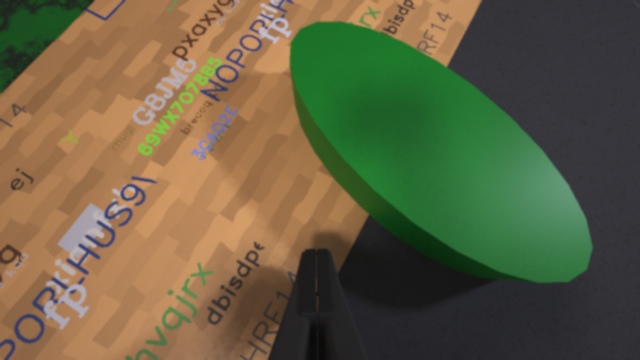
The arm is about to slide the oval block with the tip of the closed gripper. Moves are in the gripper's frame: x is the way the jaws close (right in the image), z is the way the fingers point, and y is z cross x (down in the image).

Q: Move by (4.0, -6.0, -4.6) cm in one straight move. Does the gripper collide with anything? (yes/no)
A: no

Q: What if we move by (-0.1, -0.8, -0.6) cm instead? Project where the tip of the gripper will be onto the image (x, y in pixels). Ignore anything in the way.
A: (315, 265)
